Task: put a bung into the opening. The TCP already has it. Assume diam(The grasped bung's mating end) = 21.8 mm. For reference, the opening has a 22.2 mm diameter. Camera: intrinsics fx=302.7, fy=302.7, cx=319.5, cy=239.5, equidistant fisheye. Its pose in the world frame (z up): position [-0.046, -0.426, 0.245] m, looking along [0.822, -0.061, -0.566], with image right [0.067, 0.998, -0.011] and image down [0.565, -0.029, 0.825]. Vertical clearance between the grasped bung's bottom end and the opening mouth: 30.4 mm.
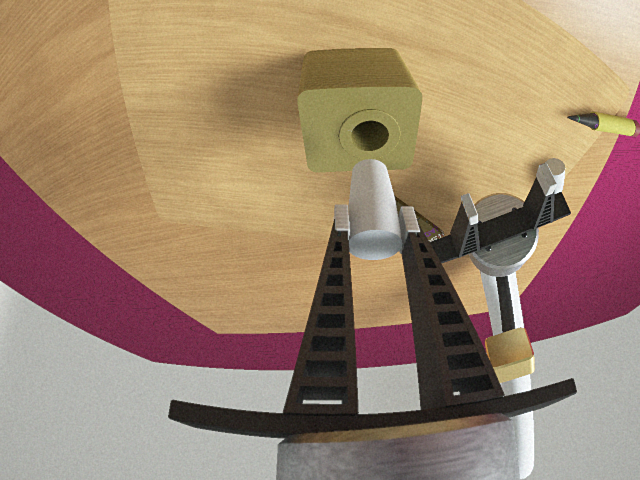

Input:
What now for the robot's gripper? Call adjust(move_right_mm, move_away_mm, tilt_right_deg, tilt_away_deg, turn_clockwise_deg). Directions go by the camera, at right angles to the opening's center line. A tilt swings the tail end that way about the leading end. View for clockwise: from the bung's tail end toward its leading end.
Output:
adjust(3.3, 0.2, 2, 0, 0)

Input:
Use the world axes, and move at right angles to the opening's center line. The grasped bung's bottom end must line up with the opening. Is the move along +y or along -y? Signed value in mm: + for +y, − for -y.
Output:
3.3

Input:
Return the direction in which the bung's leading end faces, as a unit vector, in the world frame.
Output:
[-0.01, 0.04, -1.00]

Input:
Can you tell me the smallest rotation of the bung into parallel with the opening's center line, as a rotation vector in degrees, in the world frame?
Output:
[-2, -1, 0]
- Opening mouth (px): (369, 136)
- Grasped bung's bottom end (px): (369, 172)
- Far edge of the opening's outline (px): (372, 150)
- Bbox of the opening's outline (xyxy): [350, 120, 388, 151]
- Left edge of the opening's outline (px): (351, 139)
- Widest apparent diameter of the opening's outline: 38 px
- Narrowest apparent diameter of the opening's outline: 30 px
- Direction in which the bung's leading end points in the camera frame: [0.05, -0.83, 0.56]
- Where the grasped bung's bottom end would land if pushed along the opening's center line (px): (364, 136)
